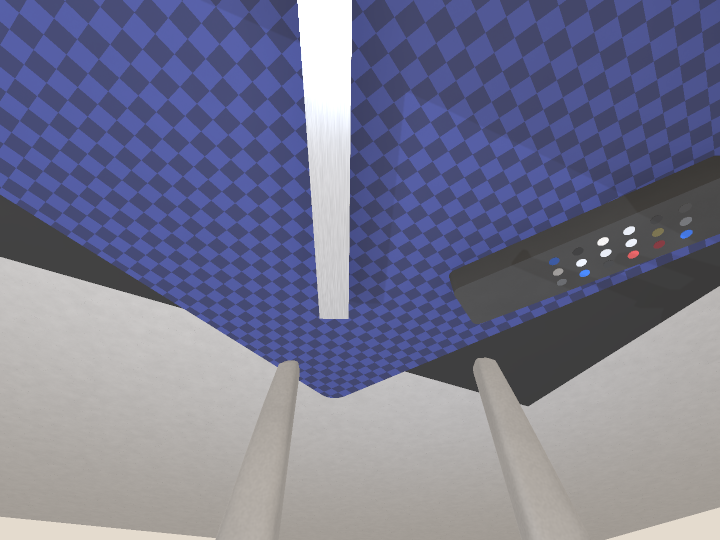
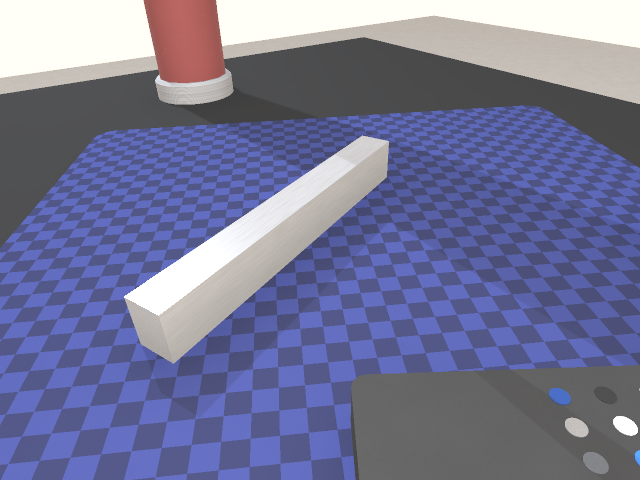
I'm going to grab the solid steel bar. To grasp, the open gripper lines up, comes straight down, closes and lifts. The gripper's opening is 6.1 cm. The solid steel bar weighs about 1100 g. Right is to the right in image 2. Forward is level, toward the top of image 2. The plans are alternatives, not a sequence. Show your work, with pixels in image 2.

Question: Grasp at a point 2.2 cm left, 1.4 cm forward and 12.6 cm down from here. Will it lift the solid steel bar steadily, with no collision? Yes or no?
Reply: Open fingertips: (248, 209) and (332, 234)
Their height above the table: 1.4 cm
Way in: clear.
The fingers overlap it by 1.5 cm from their tips.
Width at the pads: 2.1 cm
Once gripped, the pads press on it head-on.
Weight: about 1100 g
Center of mass: (292, 220), 0.2 cm horizontally from the middle of where it's gripped
The pads can hold that.
Answer: Yes

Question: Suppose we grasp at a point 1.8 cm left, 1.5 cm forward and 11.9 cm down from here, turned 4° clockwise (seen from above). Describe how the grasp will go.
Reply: Open fingertips: (256, 197) and (338, 225)
Their height above the table: 2.1 cm
Way in: clear.
The fingers overlap it by 0.8 cm from their tips.
Width at the pads: 2.2 cm
Once gripped, the pads press on it head-on.
Weight: about 1100 g
Center of mass: (292, 220), 0.1 cm horizontally from the middle of where it's gripped
The pads can hold that.
Answer: It's held firmly, and lifts cleanly.
